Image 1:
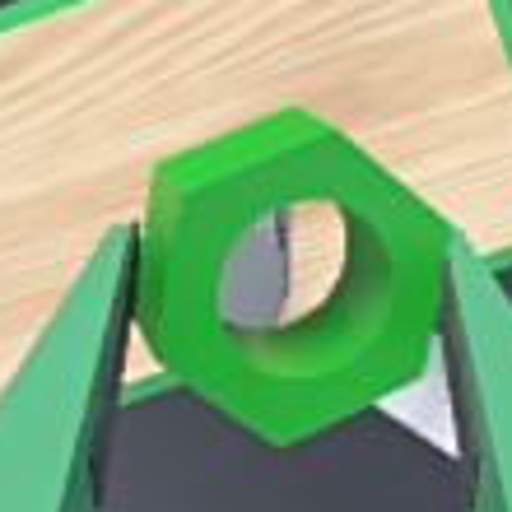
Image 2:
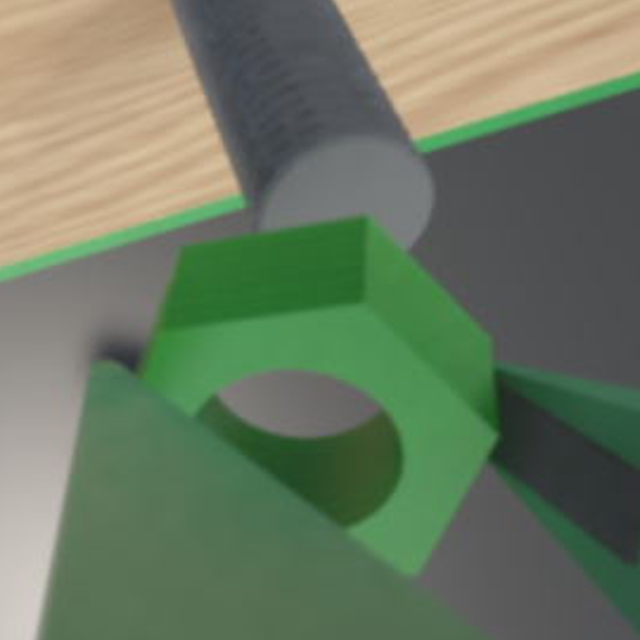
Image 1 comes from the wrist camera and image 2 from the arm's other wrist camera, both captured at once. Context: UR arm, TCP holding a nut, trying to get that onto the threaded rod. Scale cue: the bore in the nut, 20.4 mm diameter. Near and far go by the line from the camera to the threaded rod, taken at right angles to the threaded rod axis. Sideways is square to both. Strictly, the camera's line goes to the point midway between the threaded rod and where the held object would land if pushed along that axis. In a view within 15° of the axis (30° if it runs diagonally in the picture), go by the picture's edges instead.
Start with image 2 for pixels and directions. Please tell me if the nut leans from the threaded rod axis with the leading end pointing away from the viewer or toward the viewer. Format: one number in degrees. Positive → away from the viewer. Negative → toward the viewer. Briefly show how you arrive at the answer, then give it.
Leading end at [301, 359]
10 mm back along its center line: [296, 414]
If it were straight, that would be at [324, 421]
The difference has a component of 13.3 px toward the viewer
At about 7.26 px/mm, that's 13.3 / 7.26 = 1.8 mm
Its rear end leans asin(1.8 / 10) = 10° that way, so its leading end points away from the viewer
Answer: 10
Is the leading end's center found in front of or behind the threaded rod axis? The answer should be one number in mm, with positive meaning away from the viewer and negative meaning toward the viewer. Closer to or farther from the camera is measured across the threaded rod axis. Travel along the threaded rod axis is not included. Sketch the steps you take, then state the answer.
Image 2: leading end at [301, 359], threaded rod at [346, 213]
Image 1: leading end at [267, 249], threaded rod at [219, 282]
Let g be the gap along the axis, d the offset away from image 2's camera, and s the offset to the right in image 2
s ≈ -10.0 mm
In image 2 it looks 12.2 mm out along the axis: 0.6 g + 0.8 d + 0.04 s = 12.2
In image 1 it looks -5.3 mm out along the axis: 0.26 g - 0.73 d + 0.63 s = -5.3
Solving: g = 15.5 mm, d = 4.1 mm
Answer: 4.1
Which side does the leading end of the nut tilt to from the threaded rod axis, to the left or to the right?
right
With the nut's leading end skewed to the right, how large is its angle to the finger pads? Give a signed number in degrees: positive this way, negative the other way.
17
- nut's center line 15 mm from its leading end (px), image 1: [303, 285]
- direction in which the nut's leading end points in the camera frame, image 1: [-0.30, -0.19, 0.94]
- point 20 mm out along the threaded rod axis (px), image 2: [396, 322]
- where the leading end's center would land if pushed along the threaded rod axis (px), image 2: [271, 275]
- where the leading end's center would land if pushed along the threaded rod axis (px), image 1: [269, 223]
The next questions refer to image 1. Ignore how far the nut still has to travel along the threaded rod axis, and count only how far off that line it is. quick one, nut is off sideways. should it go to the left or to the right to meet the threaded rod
to the left
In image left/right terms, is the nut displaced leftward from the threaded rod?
No
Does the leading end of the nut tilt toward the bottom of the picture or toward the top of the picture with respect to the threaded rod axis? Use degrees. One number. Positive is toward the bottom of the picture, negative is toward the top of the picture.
-3
